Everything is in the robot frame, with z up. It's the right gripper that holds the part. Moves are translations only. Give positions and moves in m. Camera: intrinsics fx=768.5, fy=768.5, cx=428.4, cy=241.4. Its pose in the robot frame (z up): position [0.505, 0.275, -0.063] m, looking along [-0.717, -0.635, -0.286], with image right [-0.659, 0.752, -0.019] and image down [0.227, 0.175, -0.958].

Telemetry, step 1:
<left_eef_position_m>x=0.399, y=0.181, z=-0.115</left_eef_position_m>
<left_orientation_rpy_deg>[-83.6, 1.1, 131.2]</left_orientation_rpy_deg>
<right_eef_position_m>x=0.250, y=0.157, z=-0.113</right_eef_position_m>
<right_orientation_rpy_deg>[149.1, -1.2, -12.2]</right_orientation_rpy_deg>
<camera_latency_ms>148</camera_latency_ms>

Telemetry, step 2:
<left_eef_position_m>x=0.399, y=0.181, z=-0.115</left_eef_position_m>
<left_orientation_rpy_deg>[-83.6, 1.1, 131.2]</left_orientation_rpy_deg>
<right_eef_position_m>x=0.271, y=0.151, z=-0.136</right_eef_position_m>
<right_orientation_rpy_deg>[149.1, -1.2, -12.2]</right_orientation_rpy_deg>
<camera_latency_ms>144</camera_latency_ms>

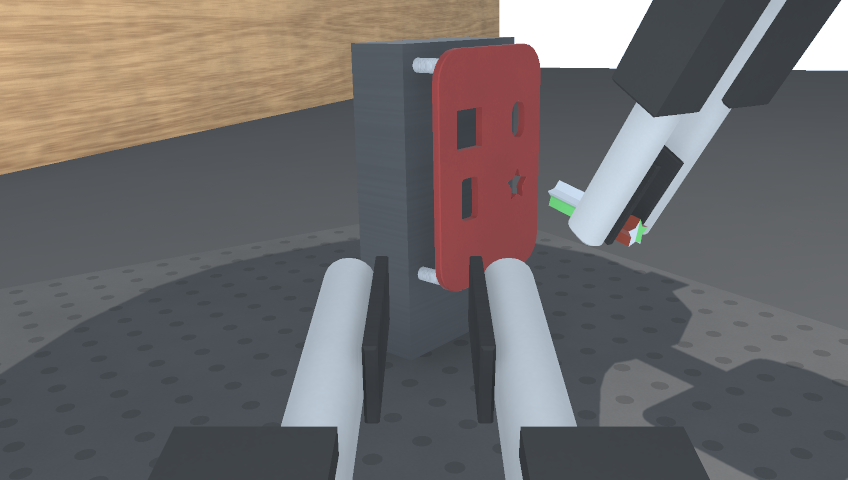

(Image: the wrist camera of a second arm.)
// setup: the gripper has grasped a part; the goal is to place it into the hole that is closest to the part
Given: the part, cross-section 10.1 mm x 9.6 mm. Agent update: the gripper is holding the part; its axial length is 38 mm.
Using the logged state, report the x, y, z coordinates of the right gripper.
x=0.271, y=0.151, z=-0.136

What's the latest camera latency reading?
144 ms
